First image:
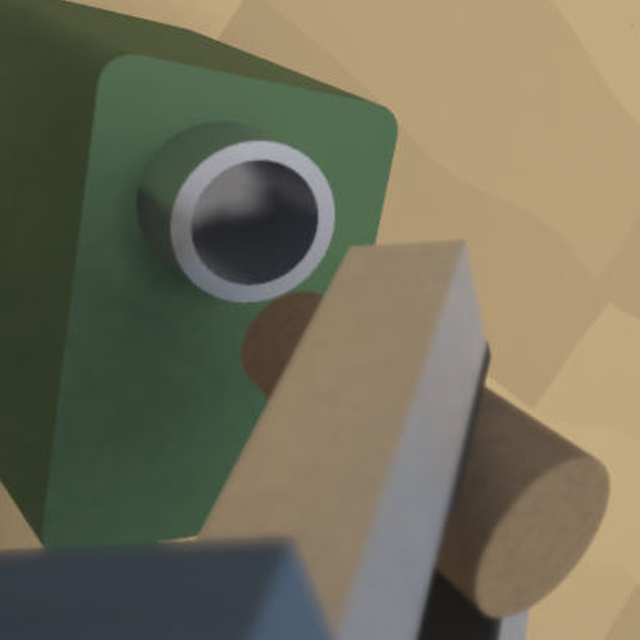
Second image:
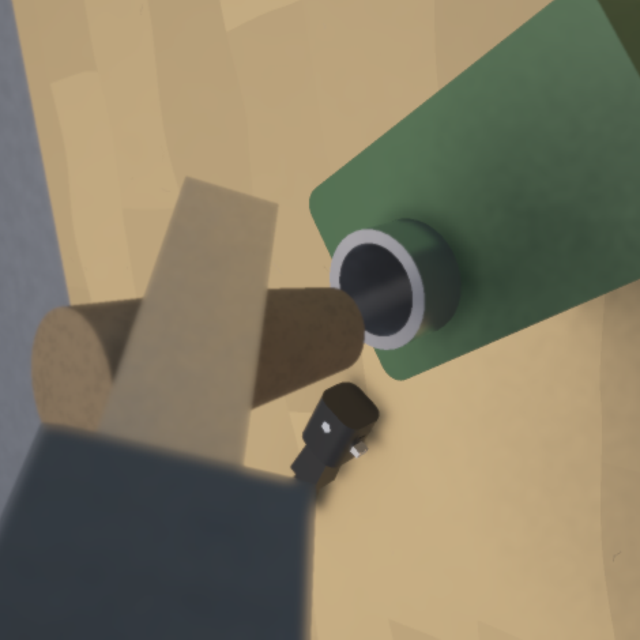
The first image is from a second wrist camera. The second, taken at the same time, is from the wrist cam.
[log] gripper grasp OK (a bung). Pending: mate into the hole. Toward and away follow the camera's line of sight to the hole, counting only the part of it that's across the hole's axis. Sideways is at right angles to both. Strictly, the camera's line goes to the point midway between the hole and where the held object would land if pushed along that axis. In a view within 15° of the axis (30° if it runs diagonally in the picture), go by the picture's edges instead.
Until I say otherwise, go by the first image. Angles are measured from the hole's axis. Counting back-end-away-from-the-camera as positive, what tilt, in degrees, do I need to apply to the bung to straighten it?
-8 degrees
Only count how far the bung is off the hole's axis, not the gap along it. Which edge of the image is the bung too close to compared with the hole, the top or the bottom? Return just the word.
bottom
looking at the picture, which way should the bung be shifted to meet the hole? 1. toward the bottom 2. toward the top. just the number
2
